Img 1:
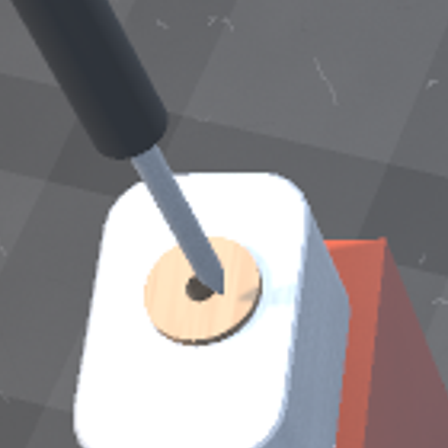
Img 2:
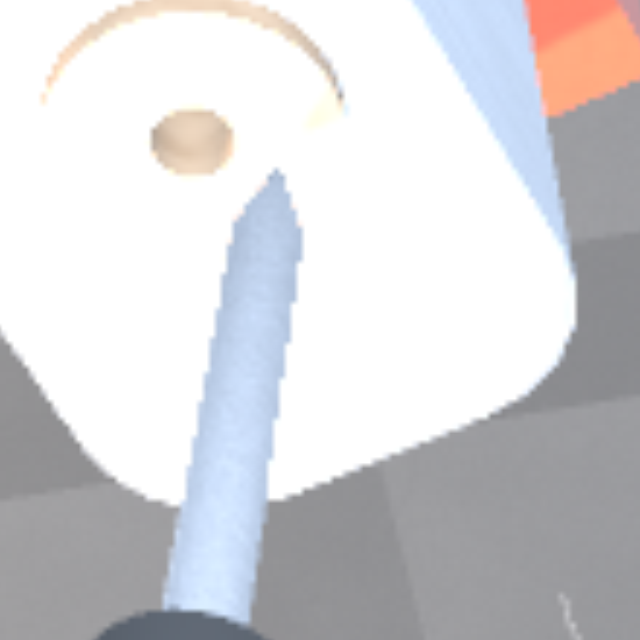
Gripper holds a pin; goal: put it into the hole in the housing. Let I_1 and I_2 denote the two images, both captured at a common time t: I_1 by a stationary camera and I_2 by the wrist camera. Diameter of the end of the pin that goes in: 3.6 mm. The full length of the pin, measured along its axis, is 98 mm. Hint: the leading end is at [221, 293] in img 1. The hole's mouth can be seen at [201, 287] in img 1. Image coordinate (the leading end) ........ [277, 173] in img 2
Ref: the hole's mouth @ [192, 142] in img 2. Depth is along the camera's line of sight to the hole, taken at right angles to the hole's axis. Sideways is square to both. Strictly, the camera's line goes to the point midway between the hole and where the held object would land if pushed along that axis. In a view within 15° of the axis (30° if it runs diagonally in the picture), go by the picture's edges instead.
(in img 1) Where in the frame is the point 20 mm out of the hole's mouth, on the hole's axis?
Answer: [165, 218]
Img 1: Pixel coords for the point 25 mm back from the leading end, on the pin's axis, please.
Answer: [163, 188]
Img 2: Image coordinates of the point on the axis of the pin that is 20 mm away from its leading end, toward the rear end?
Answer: [237, 420]
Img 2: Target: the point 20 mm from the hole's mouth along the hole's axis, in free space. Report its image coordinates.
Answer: [197, 405]
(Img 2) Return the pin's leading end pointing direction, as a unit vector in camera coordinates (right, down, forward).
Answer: [0.18, -0.37, 0.91]
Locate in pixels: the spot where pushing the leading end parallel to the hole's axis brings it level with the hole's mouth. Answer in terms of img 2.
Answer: [275, 146]
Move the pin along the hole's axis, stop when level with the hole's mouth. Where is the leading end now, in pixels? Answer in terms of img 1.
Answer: [225, 301]
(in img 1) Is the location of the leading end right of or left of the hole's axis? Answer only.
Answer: right
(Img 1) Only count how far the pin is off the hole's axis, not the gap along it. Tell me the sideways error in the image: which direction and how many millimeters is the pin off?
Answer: Right, 2.0 mm
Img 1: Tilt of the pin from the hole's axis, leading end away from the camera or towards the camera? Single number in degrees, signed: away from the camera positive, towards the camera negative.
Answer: -8
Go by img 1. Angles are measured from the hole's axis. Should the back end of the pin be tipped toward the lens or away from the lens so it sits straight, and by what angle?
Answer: Toward the lens, 8°
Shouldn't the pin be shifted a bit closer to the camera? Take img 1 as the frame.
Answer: No
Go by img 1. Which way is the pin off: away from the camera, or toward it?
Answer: toward
